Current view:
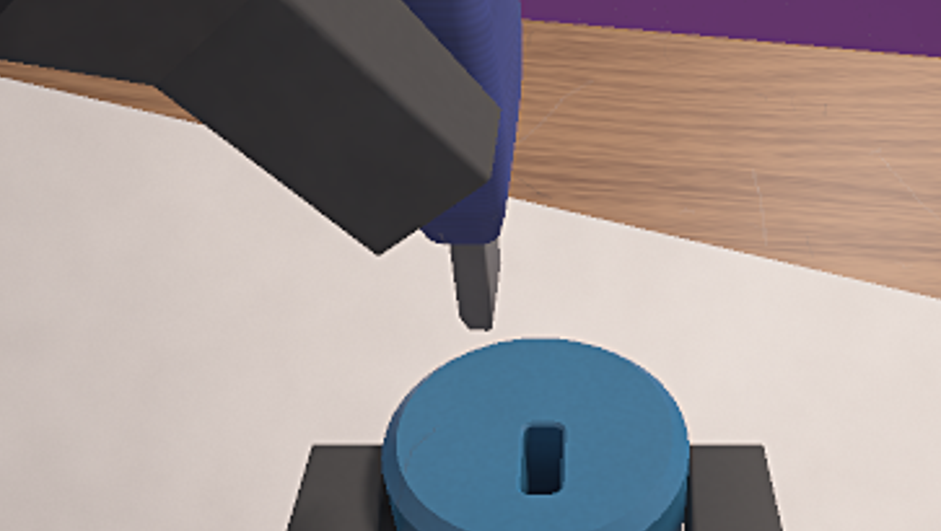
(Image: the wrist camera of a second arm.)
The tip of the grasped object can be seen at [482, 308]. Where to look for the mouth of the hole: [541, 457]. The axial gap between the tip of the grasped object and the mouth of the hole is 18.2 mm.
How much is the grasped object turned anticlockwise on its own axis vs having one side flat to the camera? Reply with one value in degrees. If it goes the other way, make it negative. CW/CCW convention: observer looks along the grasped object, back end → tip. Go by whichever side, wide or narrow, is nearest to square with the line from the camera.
-10
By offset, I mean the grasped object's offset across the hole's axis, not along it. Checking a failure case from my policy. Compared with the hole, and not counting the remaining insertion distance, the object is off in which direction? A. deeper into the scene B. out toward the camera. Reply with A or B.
A
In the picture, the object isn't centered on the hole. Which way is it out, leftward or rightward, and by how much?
Leftward, 4 mm
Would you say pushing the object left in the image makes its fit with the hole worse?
Yes
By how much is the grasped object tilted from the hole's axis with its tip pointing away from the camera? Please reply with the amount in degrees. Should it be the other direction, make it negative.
0
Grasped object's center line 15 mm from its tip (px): [464, 156]
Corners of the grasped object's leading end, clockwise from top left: [474, 287], [497, 287], [491, 331], [467, 330]
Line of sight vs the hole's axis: 42°
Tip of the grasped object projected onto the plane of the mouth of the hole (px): [499, 449]
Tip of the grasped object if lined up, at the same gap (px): [530, 316]
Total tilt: 0°
